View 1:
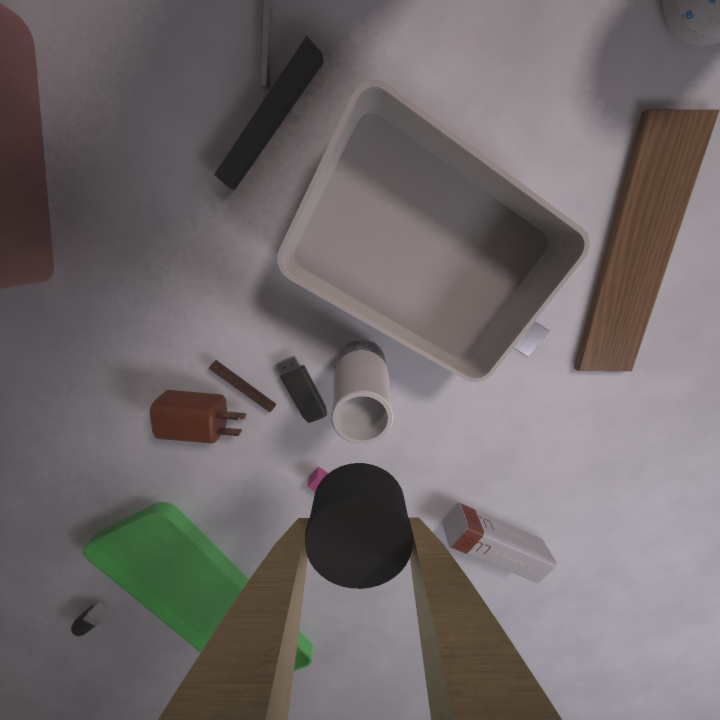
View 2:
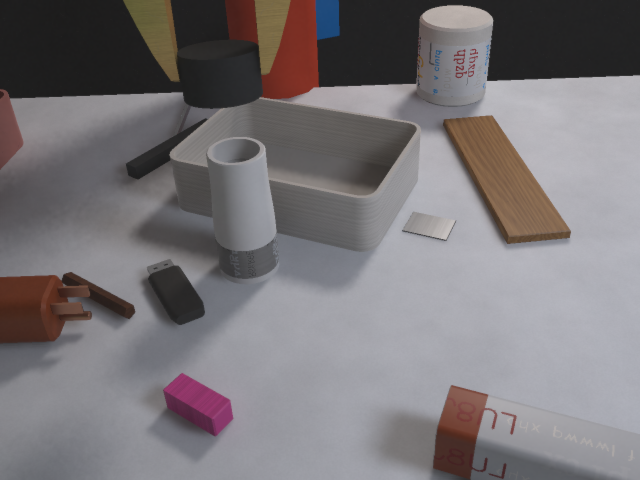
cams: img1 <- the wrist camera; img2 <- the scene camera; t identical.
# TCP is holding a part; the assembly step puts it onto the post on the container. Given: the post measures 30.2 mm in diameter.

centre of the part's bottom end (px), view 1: (359, 503)
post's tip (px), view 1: (362, 419)
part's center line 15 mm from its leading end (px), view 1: (358, 530)
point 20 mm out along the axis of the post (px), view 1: (363, 443)
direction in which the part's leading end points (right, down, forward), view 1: [0.00, -0.23, 0.97]
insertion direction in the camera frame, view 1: [-0.01, -0.37, 0.93]
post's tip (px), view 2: (235, 150)
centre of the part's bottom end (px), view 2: (223, 96)
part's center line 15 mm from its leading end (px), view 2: (219, 63)
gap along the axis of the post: 37 mm
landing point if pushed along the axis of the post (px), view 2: (232, 166)
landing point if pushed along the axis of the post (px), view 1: (358, 446)

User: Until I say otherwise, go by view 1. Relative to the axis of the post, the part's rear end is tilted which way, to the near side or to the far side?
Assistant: near side

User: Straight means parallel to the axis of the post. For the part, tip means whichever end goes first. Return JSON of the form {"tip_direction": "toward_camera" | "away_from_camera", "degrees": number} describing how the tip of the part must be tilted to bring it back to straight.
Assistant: {"tip_direction": "toward_camera", "degrees": 8}

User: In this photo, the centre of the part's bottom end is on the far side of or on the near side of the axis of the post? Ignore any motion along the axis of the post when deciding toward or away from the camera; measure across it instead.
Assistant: far side

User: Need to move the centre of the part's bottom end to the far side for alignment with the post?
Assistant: no

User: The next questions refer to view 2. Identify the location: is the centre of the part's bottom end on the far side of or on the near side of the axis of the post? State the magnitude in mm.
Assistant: 16 mm to the near side

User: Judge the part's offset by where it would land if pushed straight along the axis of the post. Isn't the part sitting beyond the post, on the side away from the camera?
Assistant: No
